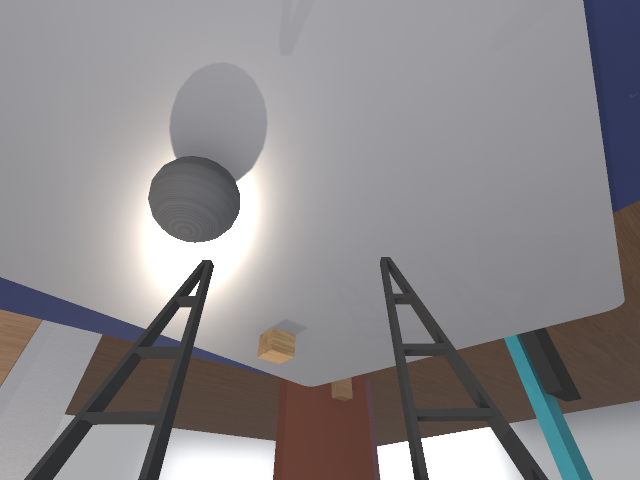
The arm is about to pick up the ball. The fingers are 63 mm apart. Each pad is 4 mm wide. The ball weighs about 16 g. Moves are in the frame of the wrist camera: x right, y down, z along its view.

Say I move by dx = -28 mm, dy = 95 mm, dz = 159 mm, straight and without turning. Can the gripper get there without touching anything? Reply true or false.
true

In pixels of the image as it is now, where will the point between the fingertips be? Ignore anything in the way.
[278, 356]

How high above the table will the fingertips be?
16 mm

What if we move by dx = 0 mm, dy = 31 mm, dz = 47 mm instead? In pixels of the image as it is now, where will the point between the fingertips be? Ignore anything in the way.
[303, 314]

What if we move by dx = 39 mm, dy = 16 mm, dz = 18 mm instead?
[390, 295]

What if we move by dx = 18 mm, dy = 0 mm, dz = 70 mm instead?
[335, 253]
